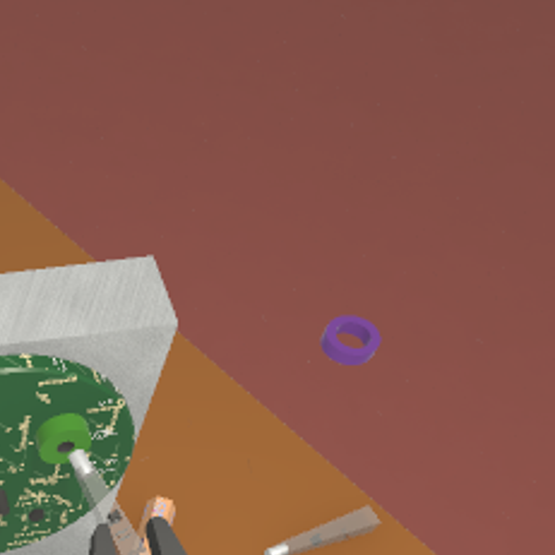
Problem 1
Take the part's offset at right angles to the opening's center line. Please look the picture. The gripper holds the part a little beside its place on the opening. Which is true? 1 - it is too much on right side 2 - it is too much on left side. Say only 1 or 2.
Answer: 1

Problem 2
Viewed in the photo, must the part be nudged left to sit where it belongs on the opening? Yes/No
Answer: Yes

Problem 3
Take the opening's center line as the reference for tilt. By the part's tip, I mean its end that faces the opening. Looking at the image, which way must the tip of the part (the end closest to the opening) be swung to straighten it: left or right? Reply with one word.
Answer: right

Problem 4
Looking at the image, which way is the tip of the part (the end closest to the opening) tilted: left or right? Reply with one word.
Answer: left

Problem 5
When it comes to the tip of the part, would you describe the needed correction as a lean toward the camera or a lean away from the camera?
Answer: Away
